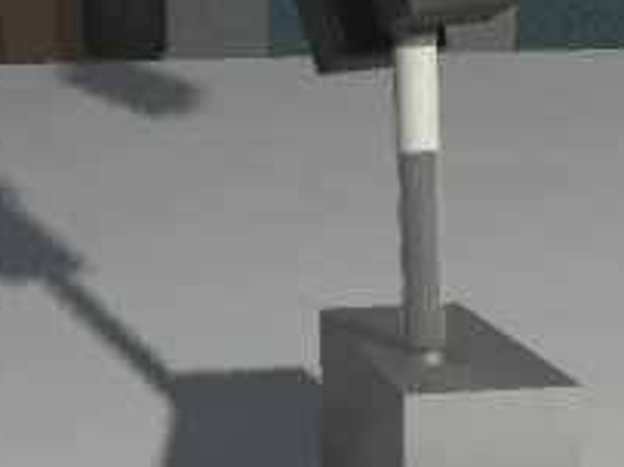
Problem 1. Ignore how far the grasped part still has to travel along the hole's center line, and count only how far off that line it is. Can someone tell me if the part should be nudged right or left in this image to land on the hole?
It should be nudged right.

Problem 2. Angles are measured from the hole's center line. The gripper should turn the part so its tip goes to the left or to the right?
So the tip goes to the left.

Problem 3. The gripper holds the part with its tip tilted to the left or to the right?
The tip is tilted to the right.

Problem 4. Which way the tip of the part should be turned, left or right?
It should be turned to the left.
